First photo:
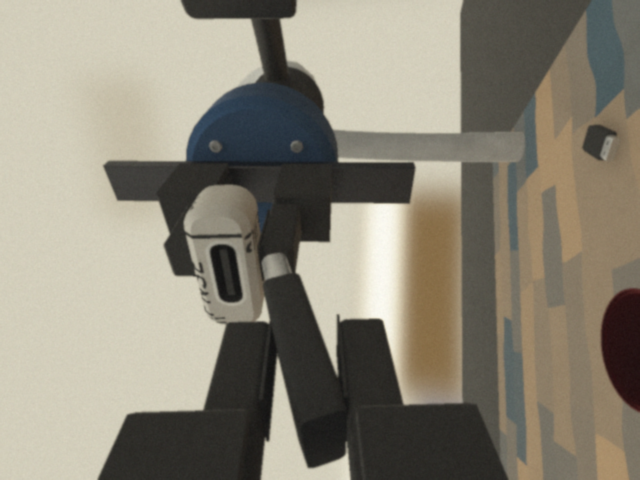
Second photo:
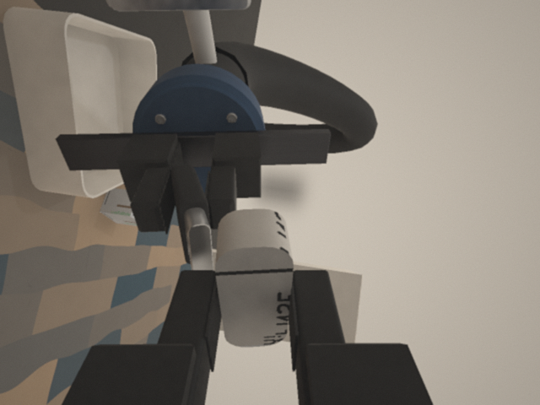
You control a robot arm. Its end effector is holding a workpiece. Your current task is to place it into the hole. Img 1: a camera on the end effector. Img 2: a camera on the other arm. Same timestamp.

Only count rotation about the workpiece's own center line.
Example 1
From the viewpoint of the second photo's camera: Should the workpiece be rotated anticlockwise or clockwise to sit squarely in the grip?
Anticlockwise
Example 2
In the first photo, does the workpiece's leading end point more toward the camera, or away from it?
Away
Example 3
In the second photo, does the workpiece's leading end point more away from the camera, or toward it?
Toward
